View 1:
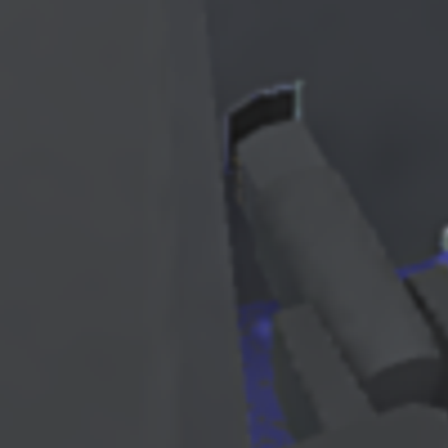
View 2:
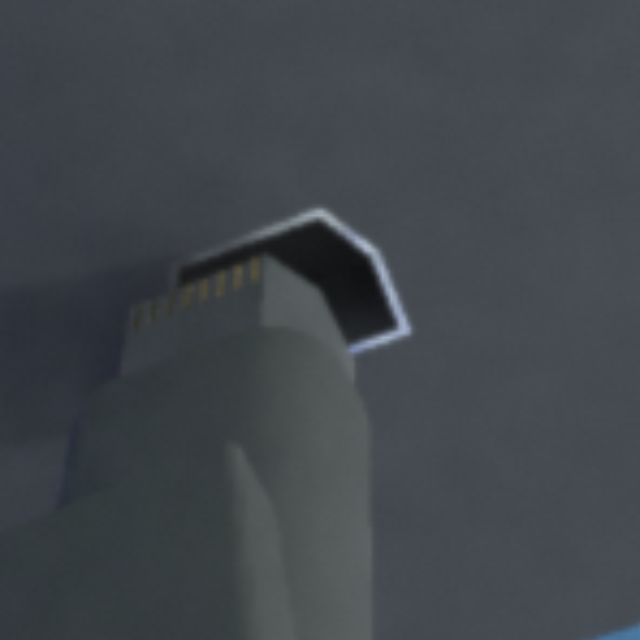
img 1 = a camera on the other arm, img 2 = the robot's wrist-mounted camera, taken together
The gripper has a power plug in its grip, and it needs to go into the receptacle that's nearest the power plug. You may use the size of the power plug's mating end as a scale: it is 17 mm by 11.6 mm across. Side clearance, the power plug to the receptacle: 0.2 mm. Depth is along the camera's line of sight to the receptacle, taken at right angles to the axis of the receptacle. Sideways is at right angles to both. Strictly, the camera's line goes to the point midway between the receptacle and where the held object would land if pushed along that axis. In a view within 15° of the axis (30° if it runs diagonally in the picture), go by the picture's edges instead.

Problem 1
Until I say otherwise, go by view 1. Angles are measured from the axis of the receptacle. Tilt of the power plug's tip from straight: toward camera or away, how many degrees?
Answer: Toward, 4°
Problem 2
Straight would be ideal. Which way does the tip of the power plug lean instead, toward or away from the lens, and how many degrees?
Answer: Toward the lens, 4°
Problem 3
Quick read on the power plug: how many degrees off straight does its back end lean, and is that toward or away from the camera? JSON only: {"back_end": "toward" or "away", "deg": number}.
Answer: {"back_end": "away", "deg": 4}
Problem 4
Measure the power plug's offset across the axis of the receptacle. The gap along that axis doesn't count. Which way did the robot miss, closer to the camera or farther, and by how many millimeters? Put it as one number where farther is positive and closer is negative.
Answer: +3.9 mm
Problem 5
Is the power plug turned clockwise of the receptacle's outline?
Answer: No.
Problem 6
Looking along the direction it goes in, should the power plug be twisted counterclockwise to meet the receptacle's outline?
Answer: No.
